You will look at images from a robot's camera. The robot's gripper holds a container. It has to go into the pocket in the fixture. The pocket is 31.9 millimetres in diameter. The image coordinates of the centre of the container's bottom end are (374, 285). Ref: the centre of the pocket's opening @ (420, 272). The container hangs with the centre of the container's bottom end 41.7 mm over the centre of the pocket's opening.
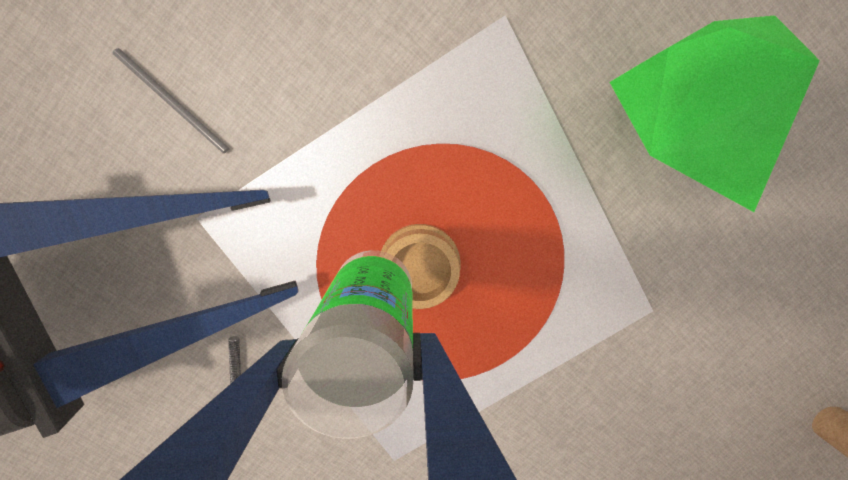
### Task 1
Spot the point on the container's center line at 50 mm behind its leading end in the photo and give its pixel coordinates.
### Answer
(356, 353)
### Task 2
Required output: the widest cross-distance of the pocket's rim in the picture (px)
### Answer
62 px
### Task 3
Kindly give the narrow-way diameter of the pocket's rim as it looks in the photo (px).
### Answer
58 px
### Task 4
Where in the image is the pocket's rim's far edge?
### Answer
(417, 301)
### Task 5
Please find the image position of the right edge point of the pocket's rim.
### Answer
(451, 274)
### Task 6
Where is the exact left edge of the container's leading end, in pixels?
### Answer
(341, 283)
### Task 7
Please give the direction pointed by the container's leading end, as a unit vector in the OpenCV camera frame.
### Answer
[-0.07, -0.23, 0.97]
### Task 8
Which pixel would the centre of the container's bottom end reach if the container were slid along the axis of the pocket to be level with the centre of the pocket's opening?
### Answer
(382, 255)
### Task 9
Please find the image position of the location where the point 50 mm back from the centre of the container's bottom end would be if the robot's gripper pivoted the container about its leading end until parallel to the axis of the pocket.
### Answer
(356, 353)
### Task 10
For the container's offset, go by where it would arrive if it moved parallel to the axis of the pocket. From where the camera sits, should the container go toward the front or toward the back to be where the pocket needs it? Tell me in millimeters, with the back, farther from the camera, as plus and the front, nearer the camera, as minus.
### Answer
+7.6 mm
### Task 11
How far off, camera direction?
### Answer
7.6 mm too close to the camera.
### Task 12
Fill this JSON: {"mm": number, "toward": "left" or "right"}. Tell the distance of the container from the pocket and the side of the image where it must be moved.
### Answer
{"mm": 20.0, "toward": "right"}
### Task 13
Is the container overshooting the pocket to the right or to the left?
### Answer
left
